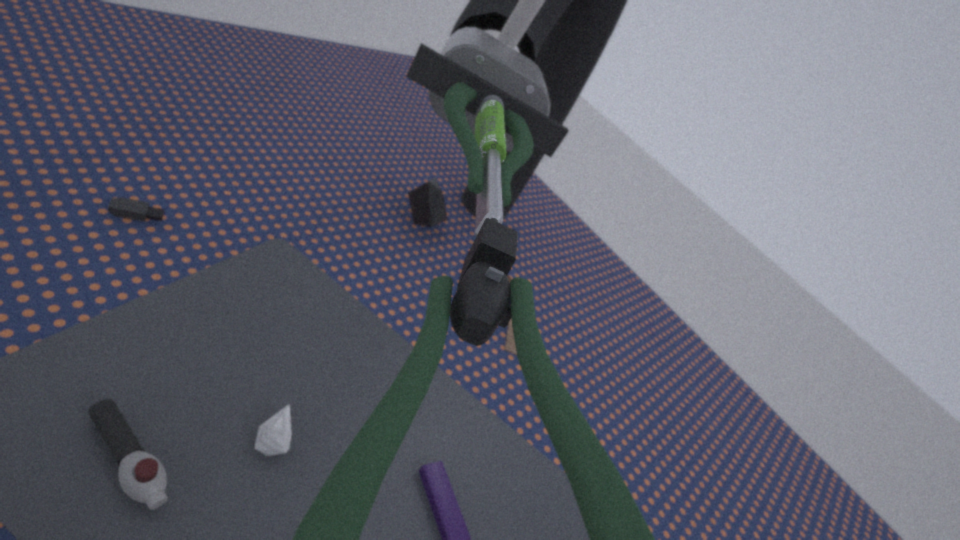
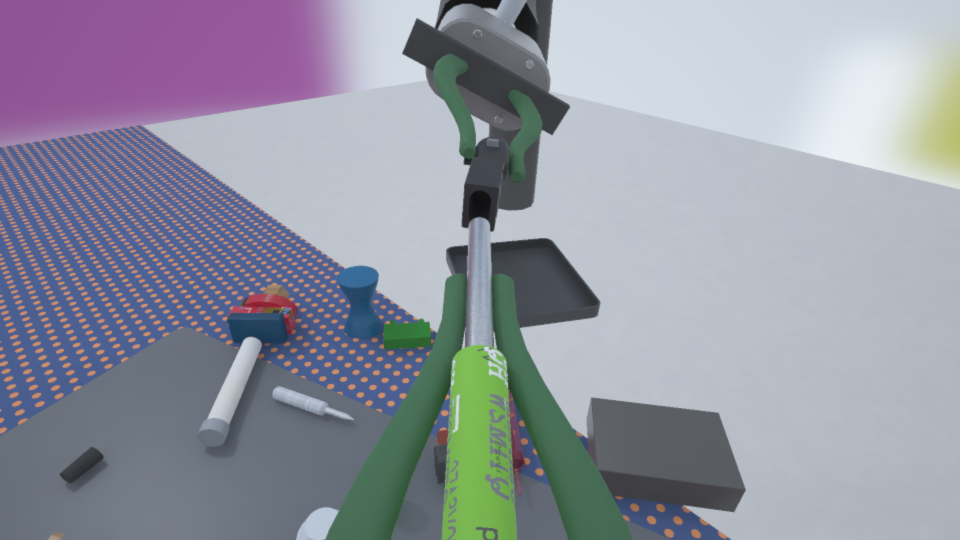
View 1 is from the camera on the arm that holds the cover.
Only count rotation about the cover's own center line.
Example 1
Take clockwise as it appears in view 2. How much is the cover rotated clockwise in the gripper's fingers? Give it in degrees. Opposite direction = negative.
-23.3

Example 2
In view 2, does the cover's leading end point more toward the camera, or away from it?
Toward

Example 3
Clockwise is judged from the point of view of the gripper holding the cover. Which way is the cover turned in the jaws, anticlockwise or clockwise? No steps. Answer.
Clockwise
